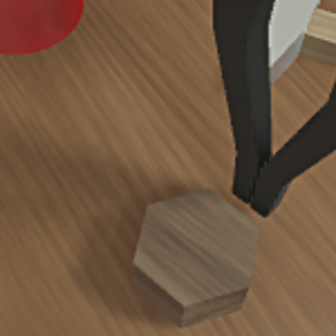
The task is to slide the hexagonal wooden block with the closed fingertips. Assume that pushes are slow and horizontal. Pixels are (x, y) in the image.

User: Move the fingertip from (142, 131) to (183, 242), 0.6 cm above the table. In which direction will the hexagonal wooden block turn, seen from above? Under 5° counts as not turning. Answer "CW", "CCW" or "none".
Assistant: none
